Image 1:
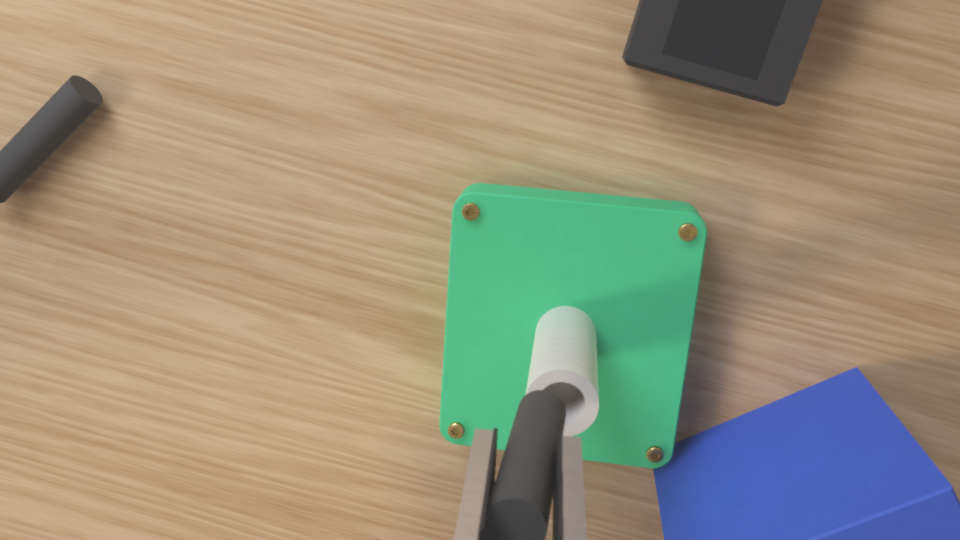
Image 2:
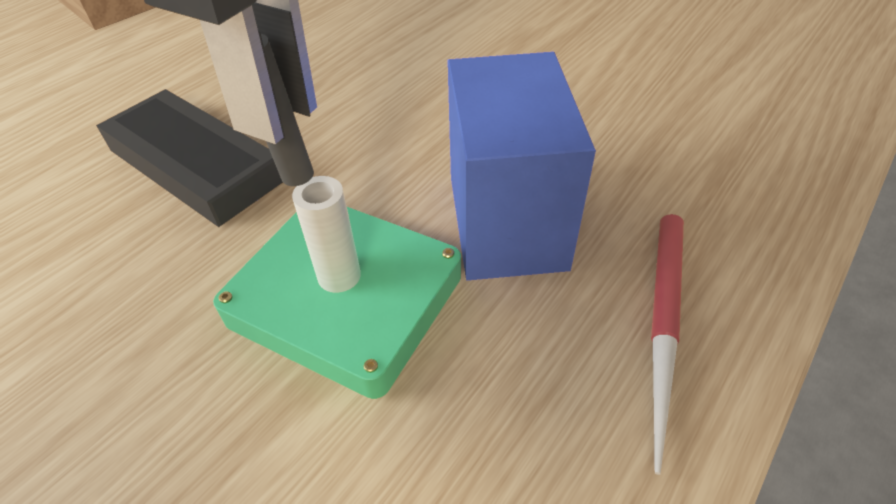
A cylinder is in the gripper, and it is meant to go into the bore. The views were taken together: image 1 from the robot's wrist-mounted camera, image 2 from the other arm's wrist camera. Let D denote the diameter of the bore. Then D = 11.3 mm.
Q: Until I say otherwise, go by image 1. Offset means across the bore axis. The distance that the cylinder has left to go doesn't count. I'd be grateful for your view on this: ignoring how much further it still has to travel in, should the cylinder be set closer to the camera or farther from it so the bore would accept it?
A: farther

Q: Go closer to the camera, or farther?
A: Farther.

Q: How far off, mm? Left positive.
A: 4 mm

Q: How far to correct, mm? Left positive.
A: -4 mm

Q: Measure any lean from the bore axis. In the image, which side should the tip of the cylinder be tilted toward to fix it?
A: Left

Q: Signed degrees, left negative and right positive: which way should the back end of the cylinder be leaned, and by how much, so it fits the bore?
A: +2.9°

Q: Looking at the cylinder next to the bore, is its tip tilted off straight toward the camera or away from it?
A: Its tip is tilted off away from the camera.

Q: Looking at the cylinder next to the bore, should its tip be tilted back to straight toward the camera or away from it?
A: Its tip should be tilted back toward the camera.
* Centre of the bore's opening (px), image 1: (561, 403)
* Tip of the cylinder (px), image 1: (541, 412)
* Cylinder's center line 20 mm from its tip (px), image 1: (532, 452)
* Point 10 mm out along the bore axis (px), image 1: (560, 423)
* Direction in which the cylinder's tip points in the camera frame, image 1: [0.17, -0.24, 0.96]
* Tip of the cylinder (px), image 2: (297, 175)
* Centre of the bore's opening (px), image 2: (317, 192)
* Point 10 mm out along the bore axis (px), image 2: (312, 170)
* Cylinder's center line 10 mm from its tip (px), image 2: (289, 152)
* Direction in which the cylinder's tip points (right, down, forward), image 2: [0.08, 0.64, 0.76]
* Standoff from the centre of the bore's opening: 11 mm
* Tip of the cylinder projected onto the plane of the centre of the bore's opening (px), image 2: (304, 198)
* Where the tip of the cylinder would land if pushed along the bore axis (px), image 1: (544, 392)
